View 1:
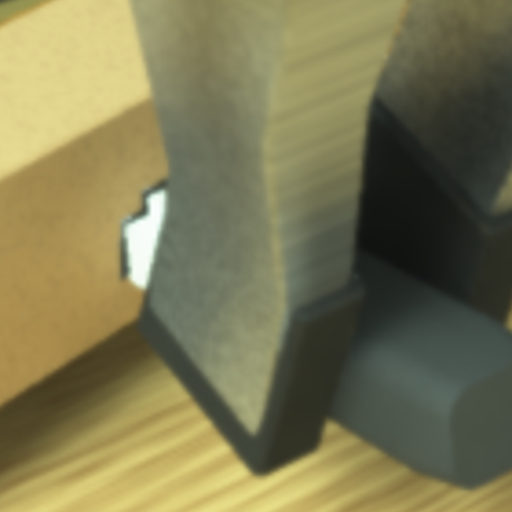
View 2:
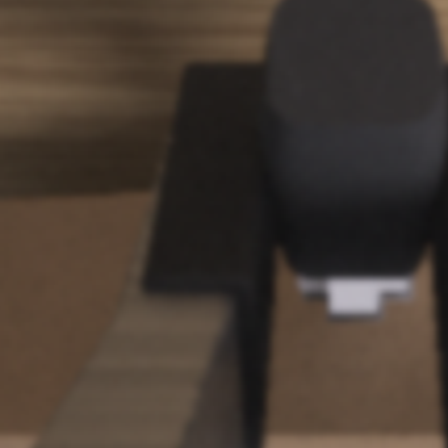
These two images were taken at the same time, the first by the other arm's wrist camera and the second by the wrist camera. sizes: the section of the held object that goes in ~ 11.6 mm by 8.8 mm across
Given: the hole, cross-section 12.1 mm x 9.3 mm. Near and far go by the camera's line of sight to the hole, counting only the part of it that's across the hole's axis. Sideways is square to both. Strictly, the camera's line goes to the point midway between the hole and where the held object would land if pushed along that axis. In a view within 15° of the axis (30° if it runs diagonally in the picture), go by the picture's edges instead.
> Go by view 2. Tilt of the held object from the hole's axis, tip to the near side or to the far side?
Far side

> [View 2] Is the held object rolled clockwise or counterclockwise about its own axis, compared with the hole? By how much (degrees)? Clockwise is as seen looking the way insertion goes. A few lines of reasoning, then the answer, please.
Across its tip, its midline runs from (301, 259) to (406, 259)
Matched to the hole, that would run from (302, 256) to (406, 262)
So it's rolled about 3° counterclockwise
=> 3° counterclockwise

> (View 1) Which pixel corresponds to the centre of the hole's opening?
(156, 229)

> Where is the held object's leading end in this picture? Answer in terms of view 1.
(171, 234)

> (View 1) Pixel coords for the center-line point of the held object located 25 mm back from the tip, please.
(312, 314)

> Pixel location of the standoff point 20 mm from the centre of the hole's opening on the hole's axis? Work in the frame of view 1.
(302, 299)

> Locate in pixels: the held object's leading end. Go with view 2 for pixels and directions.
(354, 259)

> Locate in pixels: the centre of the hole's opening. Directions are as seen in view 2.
(358, 265)

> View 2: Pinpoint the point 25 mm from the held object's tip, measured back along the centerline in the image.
(354, 184)

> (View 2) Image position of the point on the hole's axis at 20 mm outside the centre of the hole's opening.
(308, 178)

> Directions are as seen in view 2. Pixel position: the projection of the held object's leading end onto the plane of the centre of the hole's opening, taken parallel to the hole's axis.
(358, 267)

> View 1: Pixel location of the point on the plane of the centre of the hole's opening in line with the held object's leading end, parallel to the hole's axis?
(156, 227)
